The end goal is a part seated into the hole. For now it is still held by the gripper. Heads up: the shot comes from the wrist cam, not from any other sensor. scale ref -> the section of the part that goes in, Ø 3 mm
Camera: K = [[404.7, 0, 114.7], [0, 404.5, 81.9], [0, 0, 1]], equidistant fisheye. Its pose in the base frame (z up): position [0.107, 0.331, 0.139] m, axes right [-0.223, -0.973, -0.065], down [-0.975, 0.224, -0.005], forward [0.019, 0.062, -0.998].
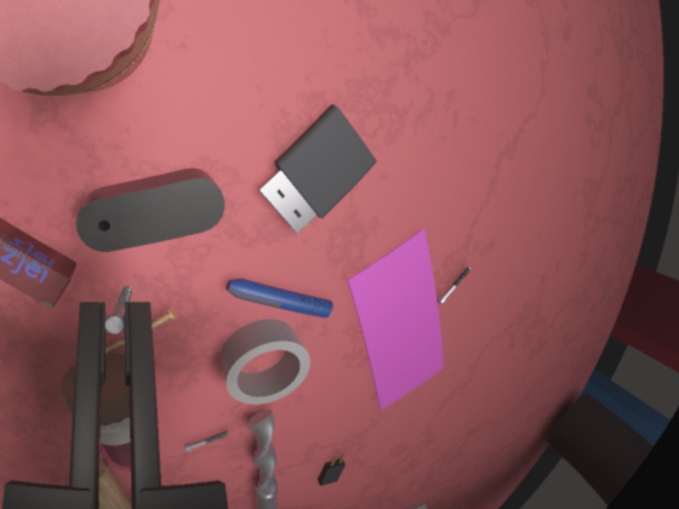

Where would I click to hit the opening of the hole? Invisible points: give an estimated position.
x=104, y=225

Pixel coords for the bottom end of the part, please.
x=127, y=290

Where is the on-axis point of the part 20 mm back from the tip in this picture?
x=115, y=322

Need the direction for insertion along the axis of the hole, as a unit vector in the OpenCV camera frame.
[0.06, 0.01, 1.00]

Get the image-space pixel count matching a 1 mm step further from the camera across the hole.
2.9

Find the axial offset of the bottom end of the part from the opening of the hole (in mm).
21 mm

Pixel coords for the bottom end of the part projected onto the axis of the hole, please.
x=97, y=251

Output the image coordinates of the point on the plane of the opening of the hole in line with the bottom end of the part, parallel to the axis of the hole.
x=129, y=259

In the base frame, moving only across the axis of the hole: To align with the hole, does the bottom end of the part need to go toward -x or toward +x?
+x

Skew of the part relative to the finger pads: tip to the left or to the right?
Right

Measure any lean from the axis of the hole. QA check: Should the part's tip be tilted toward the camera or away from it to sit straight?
The tip should be tilted 5° toward the camera.

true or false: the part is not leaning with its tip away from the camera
false

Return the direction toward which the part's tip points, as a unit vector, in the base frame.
[-0.12, -0.08, -0.99]

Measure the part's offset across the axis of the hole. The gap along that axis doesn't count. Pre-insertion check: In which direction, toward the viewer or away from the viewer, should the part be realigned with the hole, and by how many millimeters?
Toward the viewer, 11 mm

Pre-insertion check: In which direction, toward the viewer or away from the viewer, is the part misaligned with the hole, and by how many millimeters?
Away from the viewer, 11 mm

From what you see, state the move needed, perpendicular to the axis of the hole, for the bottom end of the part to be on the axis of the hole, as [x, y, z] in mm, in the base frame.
[13.4, 5.4, 0.0]

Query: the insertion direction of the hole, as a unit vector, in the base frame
[0.00, 0.00, -1.00]

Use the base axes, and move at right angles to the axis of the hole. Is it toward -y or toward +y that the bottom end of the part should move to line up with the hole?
+y

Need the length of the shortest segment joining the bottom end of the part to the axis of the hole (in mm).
14 mm
